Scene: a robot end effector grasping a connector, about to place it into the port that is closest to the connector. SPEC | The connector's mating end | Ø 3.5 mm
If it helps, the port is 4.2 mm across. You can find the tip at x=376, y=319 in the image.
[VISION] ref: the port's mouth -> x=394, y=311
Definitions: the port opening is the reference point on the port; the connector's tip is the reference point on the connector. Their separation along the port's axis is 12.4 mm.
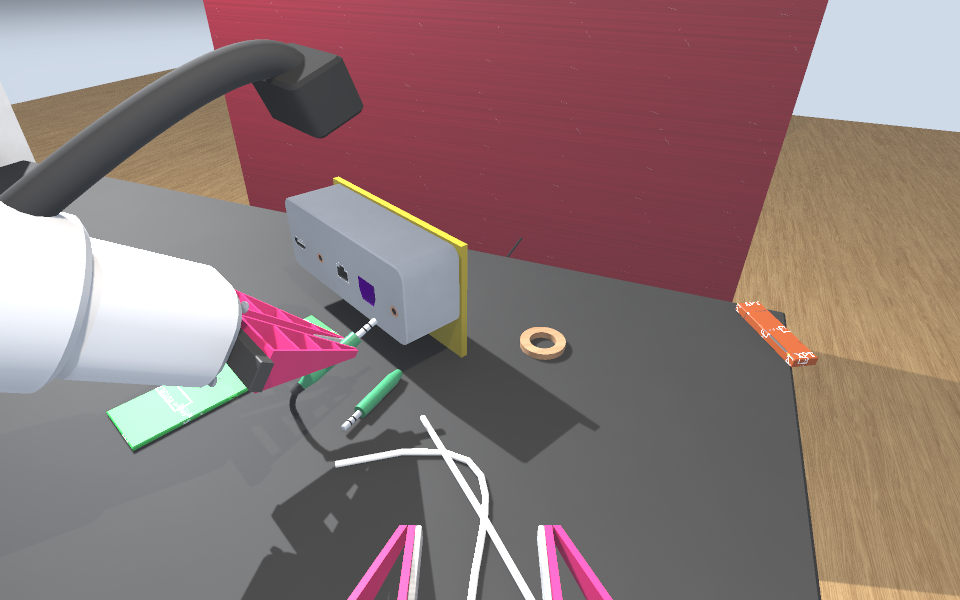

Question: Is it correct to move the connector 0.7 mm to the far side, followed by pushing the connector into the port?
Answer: Not yet. Swing the connector's rear end 17 degrees toward the top of the picture and 15 degrees to the near side, pivoting on its tip. Then make that move, and push it straight in.
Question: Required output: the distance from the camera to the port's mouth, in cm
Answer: 31.5 cm
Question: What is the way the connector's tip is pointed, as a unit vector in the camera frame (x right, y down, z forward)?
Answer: [0.69, -0.65, 0.31]
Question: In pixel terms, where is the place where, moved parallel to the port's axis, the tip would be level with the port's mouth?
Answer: x=394, y=311
